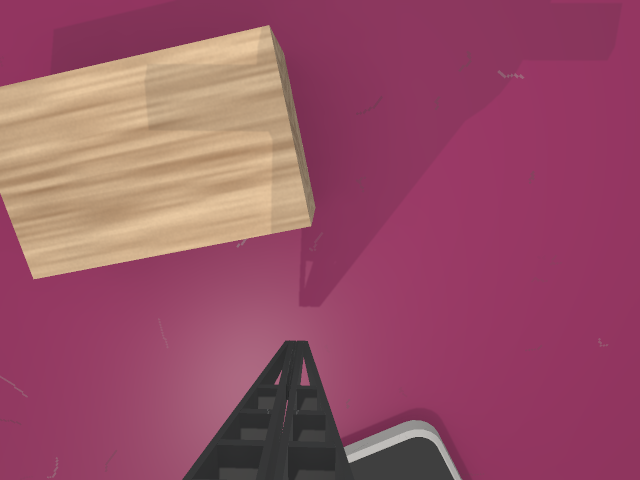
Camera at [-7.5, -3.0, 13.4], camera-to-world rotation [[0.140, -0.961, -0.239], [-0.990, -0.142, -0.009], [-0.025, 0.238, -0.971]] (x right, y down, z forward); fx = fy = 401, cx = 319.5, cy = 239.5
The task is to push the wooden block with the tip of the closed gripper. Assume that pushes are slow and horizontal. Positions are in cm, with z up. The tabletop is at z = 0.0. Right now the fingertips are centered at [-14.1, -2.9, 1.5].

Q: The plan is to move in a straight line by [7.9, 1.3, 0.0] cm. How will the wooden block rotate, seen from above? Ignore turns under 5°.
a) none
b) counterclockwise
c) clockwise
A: b
